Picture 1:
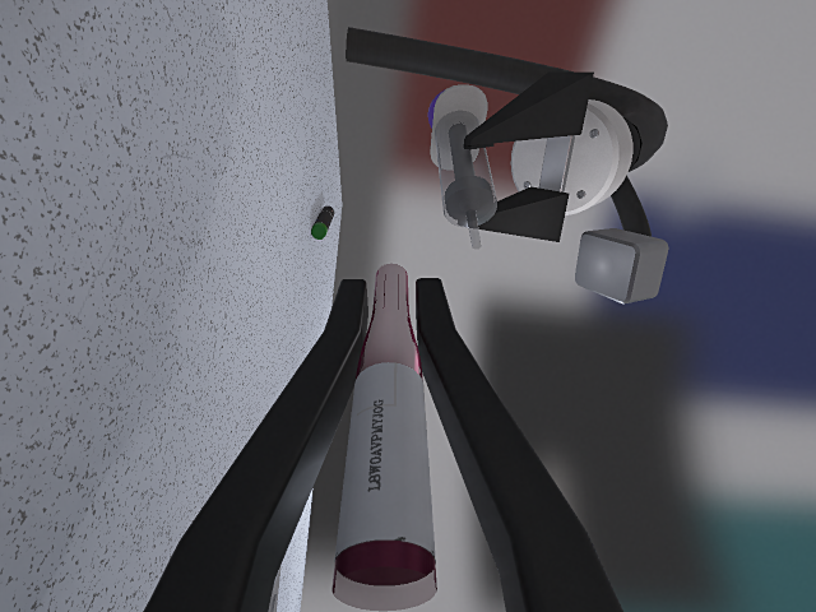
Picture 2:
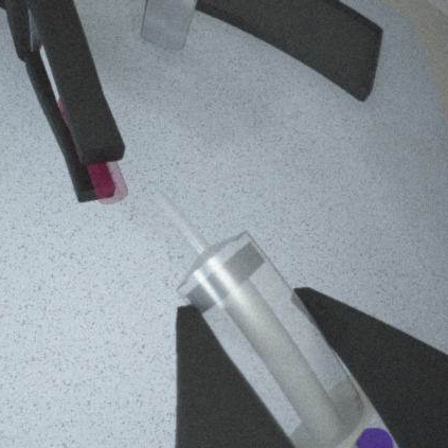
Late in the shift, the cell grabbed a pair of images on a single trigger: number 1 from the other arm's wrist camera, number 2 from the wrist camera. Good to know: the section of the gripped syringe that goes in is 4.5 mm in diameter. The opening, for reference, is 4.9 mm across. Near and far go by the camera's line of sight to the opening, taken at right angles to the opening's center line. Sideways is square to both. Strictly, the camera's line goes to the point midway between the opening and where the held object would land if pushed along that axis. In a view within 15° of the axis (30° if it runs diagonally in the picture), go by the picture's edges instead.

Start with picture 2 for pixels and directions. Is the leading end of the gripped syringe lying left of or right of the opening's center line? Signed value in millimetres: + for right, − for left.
12.5

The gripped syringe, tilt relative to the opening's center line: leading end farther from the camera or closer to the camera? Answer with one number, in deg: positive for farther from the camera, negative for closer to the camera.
-9

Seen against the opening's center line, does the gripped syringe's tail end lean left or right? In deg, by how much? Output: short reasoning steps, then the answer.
Leading end at (157, 195)
50 mm back along its center line: (278, 351)
If it were straight, that would be at (223, 388)
The difference has a component of 68.4 px right
At about 4.15 px/mm, that's 68.4 / 4.15 = 16.5 mm
Its tail end leans asin(16.5 / 50) = 19° that way, so its leading end points left
Final answer: right, 19°

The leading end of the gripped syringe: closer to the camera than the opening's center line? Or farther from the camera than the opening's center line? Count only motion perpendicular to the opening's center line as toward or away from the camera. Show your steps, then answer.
Picture 2: leading end at (157, 195), opening at (113, 196)
Picture 1: leading end at (476, 246), opening at (391, 277)
Let g be the gap along the axis, d the offset away from picture 2's camera, and s the offset to the right in picture 2
s ≈ 12.5 mm
In picture 2 it looks 3.3 mm out along the axis: 0.87 g + 0.49 d - 0.03 s = 3.3
In picture 1 it looks 33.8 mm across the axis (right is positive): -0.95 d + 0.31 s = 33.8
Solving: g = 22.0 mm, d = -31.5 mm
Final answer: closer
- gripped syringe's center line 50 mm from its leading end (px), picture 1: (463, 165)
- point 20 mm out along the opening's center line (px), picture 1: (392, 250)
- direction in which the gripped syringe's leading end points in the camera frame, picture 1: [0.03, 0.83, -0.55]
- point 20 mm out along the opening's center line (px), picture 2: (130, 245)
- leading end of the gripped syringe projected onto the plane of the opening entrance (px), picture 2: (130, 133)
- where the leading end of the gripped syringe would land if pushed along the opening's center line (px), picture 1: (485, 274)
